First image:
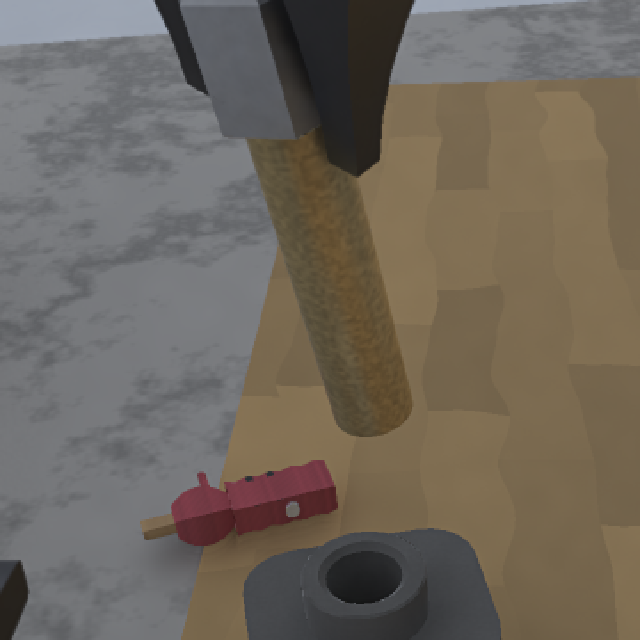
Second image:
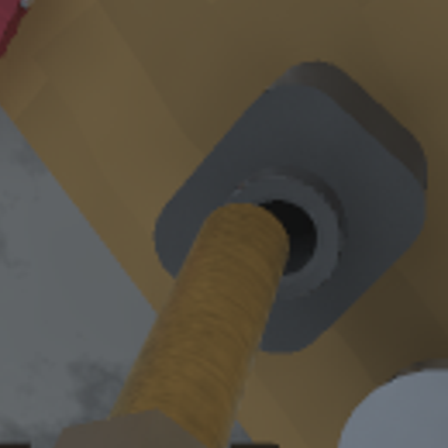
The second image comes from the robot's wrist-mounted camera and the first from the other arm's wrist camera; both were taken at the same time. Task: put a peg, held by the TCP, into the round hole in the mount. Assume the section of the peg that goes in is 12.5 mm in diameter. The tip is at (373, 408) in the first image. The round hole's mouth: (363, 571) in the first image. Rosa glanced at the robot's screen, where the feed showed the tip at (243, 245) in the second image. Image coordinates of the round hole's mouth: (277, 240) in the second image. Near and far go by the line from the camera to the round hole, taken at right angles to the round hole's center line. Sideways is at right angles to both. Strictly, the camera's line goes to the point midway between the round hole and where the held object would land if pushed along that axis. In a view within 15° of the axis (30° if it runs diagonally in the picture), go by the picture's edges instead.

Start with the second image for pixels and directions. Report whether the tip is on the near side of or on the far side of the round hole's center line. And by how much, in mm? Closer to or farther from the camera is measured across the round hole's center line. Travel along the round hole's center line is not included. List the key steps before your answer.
The second image: tip at (243, 245), round hole at (277, 240)
The first image: tip at (373, 408), round hole at (363, 571)
Let g be the gap along the axis, d the offset away from the second image's camera, and s the offset to the right in the second image
s ≈ -4.1 mm
In the second image it looks 2.7 mm out along the axis: 0.29 g + 0.96 d + 0.04 s = 2.7
In the first image it looks 24.9 mm out along the axis: 0.73 g - 0.21 d - 0.65 s = 24.9
Solving: g = 28.8 mm, d = -5.7 mm
Answer: Near side, 5.7 mm
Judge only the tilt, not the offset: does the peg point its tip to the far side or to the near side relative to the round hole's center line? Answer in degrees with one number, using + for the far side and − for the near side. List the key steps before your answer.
Tip at (243, 245)
30 mm back along its center line: (196, 361)
If it were straight, that would be at (198, 318)
The difference has a component of 41.3 px to the far side
At about 8.19 px/mm, that's 41.3 / 8.19 = 5.0 mm
Its rear end leans asin(5.0 / 30) = 10° that way, so its tip points to the near side
Answer: -10
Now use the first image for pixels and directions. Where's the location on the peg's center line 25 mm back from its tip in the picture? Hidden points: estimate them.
(337, 279)
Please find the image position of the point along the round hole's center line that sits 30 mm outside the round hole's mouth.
(347, 426)
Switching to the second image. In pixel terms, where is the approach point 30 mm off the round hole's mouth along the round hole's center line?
(248, 298)
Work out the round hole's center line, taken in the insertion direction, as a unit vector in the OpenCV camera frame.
[0.20, -0.38, 0.90]
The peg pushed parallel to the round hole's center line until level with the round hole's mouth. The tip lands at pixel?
(272, 197)
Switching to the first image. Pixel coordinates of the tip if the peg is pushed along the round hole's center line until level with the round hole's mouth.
(386, 546)
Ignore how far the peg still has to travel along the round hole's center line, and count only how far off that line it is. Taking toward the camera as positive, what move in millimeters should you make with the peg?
5.8 mm
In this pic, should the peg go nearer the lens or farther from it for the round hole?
Nearer
